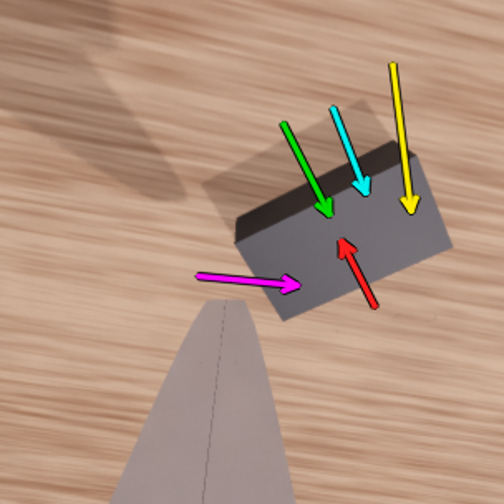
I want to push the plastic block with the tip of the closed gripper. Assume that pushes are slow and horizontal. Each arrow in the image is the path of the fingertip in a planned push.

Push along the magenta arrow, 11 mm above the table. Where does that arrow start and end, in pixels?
From (198, 276) to (297, 285)

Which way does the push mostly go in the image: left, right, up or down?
right

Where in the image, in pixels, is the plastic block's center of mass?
(337, 231)

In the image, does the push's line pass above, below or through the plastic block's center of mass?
Below it

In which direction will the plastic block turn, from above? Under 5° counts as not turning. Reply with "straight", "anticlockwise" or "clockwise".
anticlockwise
